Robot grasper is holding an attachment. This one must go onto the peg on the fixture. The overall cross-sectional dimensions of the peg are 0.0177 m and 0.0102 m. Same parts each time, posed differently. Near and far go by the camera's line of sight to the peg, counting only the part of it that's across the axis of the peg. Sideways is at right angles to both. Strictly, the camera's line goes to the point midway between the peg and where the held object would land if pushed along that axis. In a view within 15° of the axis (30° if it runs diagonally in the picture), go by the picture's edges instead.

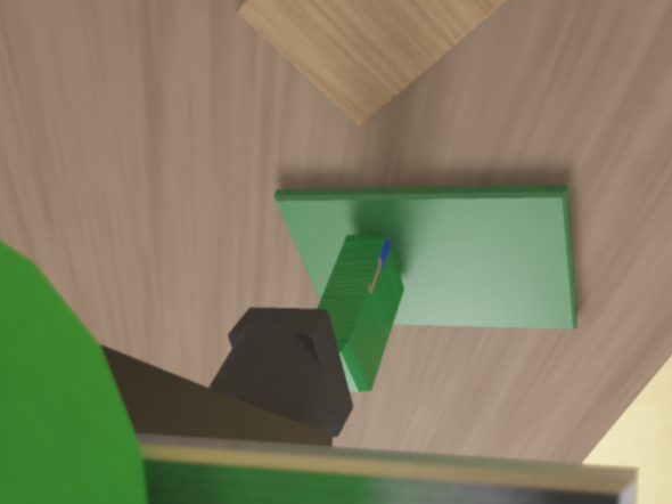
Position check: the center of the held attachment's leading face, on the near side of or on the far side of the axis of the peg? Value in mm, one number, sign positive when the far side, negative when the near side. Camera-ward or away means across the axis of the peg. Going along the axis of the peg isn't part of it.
-13.8

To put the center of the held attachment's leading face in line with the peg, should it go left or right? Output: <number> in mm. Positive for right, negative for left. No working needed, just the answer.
7.3

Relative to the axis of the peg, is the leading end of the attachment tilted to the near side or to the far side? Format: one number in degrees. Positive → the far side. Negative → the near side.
12
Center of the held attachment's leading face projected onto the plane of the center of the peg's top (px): [317, 323]

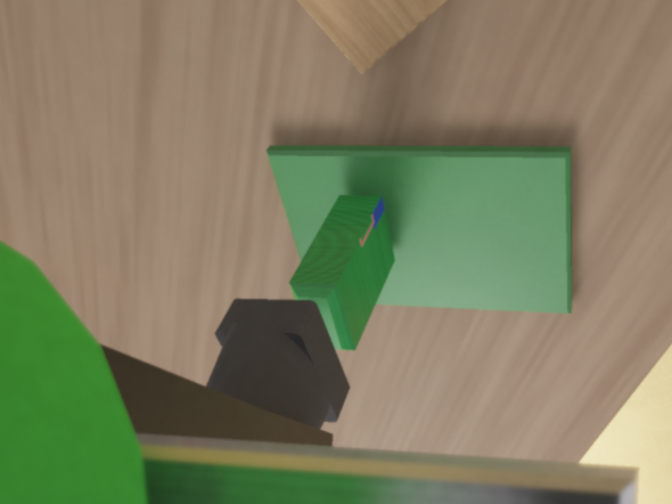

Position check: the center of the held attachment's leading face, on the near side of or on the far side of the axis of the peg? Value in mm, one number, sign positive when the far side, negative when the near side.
-3.9

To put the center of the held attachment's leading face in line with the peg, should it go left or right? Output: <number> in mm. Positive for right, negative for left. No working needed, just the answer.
2.4

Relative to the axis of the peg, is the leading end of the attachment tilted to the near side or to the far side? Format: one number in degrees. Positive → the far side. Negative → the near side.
-3
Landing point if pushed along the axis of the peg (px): [315, 306]

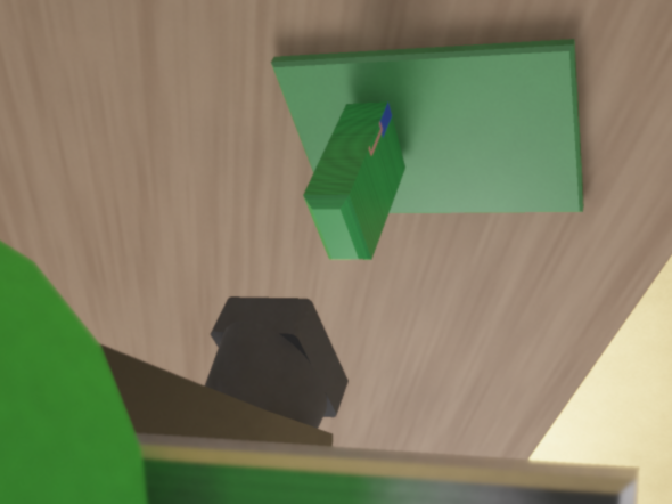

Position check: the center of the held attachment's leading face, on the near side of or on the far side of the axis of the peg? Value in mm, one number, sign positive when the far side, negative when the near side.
0.0

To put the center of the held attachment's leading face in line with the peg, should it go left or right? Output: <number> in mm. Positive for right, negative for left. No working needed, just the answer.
0.0

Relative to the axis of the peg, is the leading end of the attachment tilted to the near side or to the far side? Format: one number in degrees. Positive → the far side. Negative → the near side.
0
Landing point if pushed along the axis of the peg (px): [335, 234]

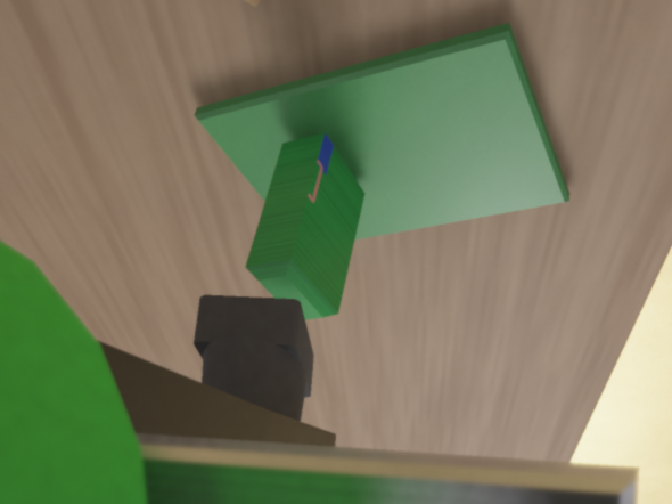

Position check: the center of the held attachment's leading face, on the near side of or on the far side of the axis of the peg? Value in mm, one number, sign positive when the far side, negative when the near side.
-4.3

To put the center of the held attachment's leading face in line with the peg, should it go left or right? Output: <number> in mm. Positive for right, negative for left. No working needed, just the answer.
3.9

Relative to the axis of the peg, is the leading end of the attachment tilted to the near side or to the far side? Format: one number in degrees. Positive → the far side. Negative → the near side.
-6
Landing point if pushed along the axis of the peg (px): [274, 281]

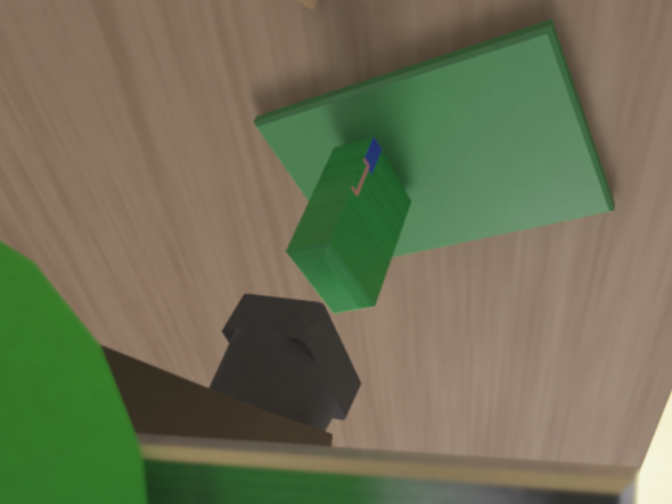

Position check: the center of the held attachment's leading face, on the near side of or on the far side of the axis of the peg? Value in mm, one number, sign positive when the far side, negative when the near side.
1.8

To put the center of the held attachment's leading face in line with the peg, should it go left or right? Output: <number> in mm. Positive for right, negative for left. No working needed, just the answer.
0.2

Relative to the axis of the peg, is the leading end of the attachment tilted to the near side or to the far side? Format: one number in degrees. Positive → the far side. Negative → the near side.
-5
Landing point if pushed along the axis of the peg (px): [325, 291]

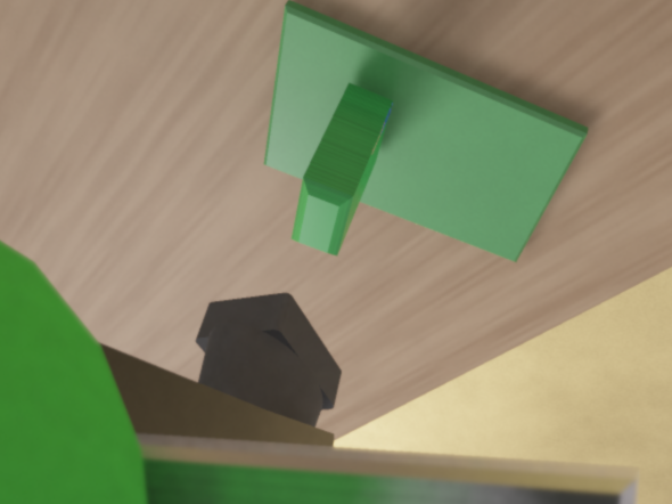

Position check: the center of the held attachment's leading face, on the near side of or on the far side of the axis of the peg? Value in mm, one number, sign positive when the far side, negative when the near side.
5.7

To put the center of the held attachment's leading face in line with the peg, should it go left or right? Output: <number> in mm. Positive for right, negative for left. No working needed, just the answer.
-1.8
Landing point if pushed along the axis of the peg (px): [318, 246]

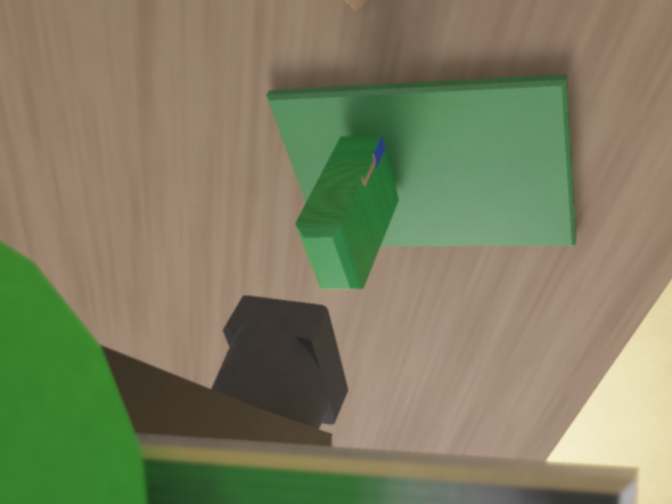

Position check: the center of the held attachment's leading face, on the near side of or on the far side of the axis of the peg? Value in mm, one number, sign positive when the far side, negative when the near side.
-1.1

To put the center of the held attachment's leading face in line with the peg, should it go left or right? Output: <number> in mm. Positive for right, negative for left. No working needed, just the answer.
-1.4

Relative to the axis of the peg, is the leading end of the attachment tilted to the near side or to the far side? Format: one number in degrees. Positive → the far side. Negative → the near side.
-1
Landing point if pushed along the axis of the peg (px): [335, 263]

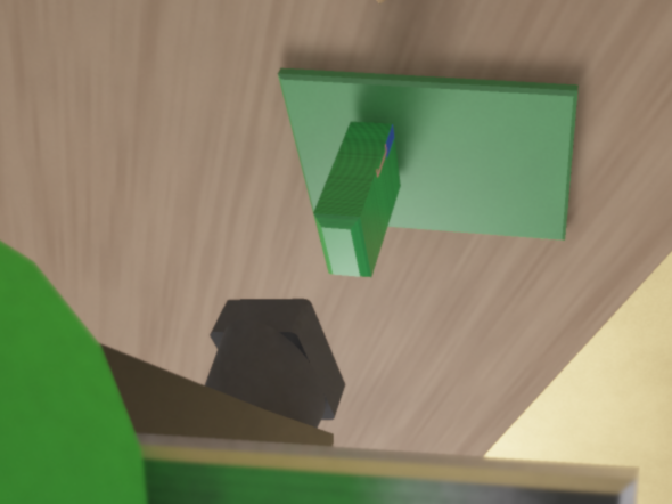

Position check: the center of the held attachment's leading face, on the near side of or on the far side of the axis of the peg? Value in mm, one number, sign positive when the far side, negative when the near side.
-3.3

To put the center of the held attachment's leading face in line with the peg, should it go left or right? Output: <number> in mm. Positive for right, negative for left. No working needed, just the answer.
3.4

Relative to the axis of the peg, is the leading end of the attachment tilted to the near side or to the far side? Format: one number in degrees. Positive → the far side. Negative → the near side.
3
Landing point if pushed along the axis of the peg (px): [329, 236]
